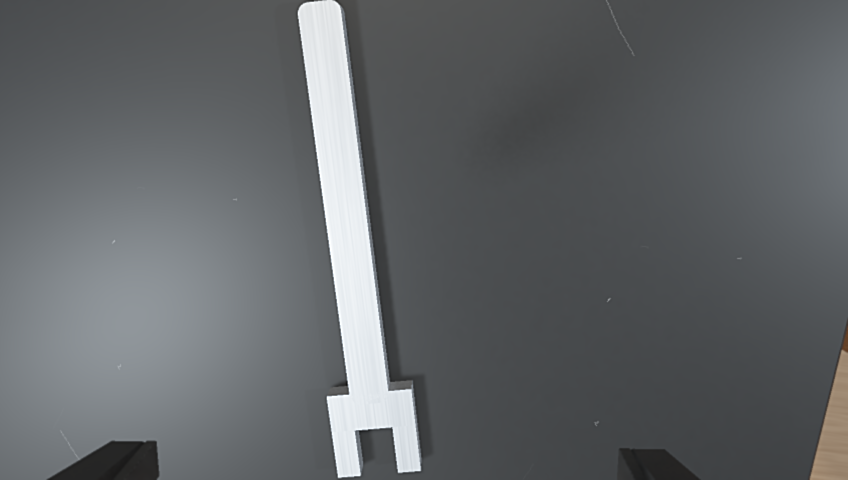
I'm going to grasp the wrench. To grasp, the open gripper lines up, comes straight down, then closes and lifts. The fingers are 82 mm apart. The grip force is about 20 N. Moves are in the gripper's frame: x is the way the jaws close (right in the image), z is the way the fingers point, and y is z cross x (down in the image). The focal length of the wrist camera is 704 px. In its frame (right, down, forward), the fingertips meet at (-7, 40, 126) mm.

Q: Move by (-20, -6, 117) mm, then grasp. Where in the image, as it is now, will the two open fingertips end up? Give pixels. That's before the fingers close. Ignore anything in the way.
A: (234, 268) and (475, 270)

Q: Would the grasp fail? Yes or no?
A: No

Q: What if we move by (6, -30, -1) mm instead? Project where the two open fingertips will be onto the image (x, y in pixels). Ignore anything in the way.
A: (176, 300) and (661, 305)

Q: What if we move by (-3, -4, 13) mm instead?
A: (167, 406) and (584, 412)

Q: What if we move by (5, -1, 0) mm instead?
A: (185, 452) and (644, 459)
